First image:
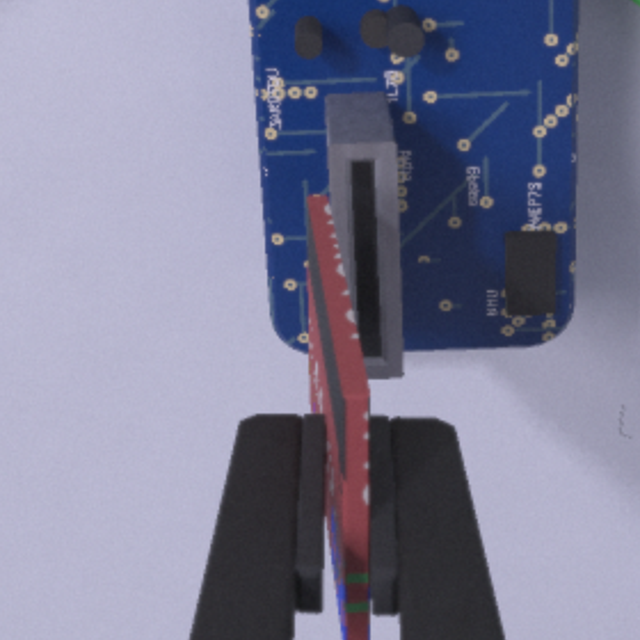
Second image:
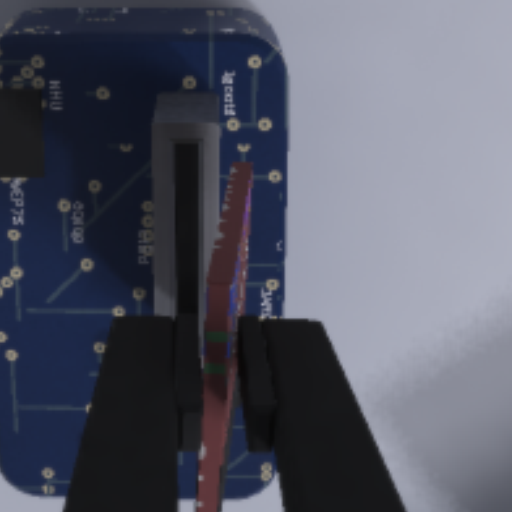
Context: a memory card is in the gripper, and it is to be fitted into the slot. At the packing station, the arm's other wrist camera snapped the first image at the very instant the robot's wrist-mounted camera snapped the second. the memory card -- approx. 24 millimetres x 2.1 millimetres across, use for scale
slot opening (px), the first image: (366, 265)
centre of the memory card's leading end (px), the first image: (317, 298)
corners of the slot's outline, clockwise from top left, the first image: (350, 164), (374, 163), (382, 360), (359, 361)
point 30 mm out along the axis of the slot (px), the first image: (387, 457)
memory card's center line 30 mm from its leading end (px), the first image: (353, 510)
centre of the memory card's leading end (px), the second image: (236, 269)
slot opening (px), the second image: (186, 250)
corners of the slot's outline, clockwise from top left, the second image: (173, 144), (197, 144), (197, 350), (175, 349)
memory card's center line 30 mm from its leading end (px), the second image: (214, 406)
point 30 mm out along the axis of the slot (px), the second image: (179, 375)
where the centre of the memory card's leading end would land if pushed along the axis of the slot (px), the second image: (235, 249)
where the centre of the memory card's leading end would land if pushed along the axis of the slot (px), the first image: (317, 268)
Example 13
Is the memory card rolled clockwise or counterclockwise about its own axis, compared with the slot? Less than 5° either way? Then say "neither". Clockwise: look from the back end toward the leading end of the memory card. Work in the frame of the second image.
neither
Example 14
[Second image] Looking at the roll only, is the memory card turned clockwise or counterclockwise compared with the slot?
clockwise
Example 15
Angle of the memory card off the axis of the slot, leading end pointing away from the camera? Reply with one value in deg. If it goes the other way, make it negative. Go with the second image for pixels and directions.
0
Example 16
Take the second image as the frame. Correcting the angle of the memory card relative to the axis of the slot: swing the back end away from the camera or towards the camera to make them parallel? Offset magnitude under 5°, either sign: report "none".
none
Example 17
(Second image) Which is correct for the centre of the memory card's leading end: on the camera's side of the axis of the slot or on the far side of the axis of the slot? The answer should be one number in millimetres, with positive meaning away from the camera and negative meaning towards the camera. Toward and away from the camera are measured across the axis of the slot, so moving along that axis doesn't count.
-0.1
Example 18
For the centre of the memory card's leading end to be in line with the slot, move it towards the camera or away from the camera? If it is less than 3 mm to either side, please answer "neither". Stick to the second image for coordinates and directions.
neither
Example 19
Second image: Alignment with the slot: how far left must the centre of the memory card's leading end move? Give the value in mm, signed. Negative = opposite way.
5.5
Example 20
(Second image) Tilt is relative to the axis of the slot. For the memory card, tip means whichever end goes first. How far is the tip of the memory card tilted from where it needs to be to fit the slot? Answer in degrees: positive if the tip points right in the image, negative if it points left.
+5°
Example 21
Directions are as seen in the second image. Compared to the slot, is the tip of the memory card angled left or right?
Right.
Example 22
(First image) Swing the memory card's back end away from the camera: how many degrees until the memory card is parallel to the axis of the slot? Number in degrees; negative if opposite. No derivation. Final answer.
0
